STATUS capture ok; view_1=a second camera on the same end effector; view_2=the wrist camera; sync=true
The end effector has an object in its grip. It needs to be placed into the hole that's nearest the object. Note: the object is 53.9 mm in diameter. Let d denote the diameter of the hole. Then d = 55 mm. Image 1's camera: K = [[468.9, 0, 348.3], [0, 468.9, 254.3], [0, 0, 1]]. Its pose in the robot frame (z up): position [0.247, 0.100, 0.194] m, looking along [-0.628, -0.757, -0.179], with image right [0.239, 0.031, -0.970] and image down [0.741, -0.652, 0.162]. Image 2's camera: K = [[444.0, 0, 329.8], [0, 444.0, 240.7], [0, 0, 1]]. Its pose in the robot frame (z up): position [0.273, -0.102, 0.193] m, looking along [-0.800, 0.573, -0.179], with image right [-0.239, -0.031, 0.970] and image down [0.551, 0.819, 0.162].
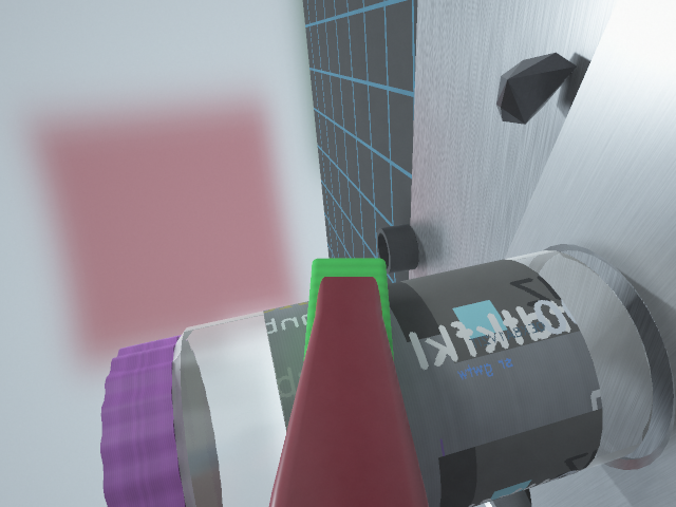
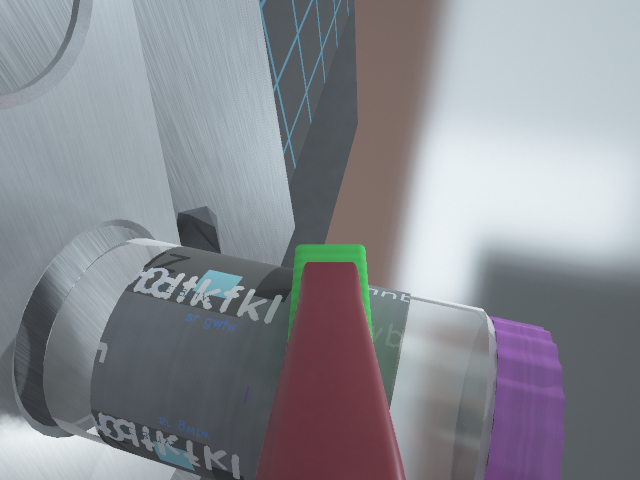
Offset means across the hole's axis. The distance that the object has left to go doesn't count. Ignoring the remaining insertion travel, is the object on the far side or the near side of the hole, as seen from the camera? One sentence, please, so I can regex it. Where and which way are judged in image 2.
It is on the far side.

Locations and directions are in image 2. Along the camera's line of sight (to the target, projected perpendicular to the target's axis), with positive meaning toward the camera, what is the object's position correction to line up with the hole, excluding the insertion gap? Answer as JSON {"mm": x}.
{"mm": 2}

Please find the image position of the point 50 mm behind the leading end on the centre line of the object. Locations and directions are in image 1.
(393, 396)

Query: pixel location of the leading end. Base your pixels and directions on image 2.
(119, 331)

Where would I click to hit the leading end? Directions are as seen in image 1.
(571, 349)

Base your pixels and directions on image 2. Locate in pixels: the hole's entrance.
(107, 324)

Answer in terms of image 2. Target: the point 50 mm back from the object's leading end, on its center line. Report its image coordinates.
(287, 375)

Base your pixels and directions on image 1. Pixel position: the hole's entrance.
(579, 352)

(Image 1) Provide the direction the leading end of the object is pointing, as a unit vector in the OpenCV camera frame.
[0.96, -0.19, 0.20]

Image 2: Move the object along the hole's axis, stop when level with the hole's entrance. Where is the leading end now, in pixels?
(110, 329)

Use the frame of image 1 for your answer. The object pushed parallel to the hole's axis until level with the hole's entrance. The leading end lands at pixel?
(581, 346)

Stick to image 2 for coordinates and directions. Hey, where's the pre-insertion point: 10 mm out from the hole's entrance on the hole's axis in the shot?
(139, 331)

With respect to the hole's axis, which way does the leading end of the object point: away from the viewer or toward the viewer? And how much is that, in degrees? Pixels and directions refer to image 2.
Away, 1 degree

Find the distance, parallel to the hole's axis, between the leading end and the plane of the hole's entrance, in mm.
3 mm
